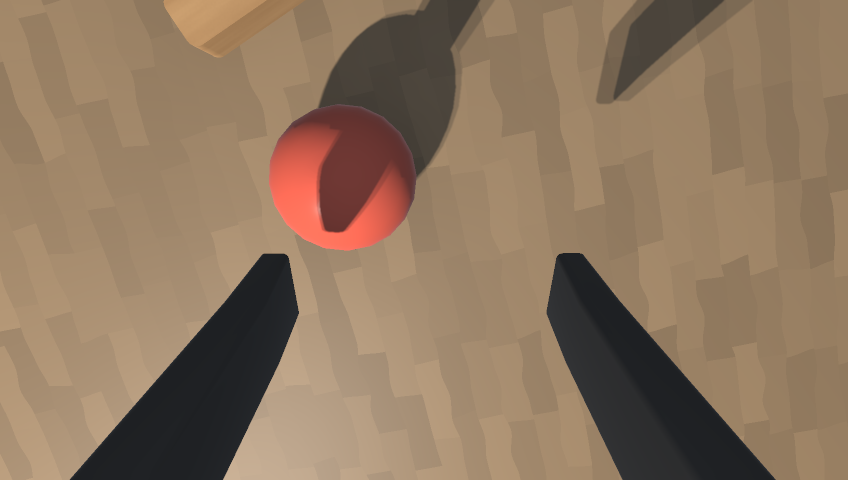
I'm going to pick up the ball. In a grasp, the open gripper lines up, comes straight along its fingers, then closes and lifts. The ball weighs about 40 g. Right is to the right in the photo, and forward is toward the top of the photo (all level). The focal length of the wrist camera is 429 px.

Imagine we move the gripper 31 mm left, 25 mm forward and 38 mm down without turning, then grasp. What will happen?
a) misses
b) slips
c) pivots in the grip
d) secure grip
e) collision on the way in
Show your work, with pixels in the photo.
Open fingertips: (231, 183) and (431, 183)
Their height above the table: 30 mm
Way in: clear.
The fingers overlap it by 20 mm from their tips.
Width at the pads: 48 mm
Once gripped, the pads press on it about 10° from head-on.
Weight: about 40 g
Center of mass: (344, 179)
The pads can hold that.
Answer: d
